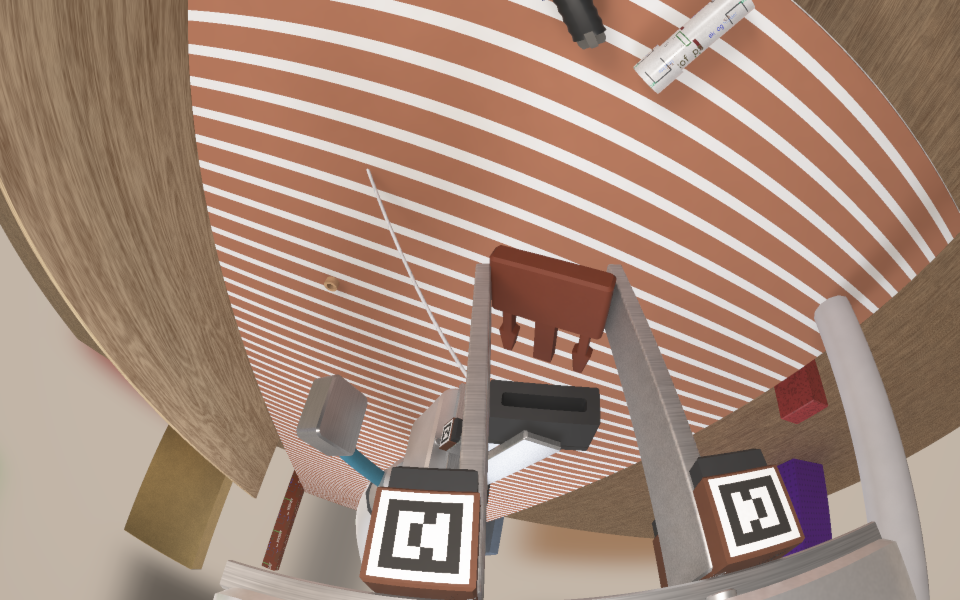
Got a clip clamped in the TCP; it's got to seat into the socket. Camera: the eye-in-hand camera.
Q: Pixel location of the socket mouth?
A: [544, 402]
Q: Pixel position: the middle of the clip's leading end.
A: [543, 355]
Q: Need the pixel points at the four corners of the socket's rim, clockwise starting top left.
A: [502, 391], [586, 398], [586, 412], [500, 405]
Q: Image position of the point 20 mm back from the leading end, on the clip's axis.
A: [547, 320]
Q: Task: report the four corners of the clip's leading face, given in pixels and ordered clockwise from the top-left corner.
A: [508, 338], [585, 362], [581, 373], [502, 348]
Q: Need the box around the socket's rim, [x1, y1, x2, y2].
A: [500, 391, 586, 412]
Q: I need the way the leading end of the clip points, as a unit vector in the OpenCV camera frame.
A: [0.06, 0.70, 0.71]
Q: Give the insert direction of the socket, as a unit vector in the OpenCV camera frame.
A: [0.02, 0.69, 0.72]
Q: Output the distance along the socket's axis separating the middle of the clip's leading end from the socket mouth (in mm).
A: 26.6 mm
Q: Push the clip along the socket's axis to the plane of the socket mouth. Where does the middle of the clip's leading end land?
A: [537, 391]
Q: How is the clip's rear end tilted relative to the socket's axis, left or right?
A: Left
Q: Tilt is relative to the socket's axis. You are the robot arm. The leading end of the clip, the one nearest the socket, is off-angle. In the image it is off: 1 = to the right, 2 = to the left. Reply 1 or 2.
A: 1
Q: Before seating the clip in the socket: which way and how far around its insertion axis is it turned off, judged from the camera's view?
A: clockwise 18°
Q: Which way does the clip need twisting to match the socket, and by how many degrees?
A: Counterclockwise, 18°
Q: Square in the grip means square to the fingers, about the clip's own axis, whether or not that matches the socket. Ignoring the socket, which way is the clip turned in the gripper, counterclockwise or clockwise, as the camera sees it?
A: It's turned clockwise in the gripper.
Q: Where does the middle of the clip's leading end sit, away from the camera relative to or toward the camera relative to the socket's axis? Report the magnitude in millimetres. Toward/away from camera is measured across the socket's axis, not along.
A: Away, 4.5 mm
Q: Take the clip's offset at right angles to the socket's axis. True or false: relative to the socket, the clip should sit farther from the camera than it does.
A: False
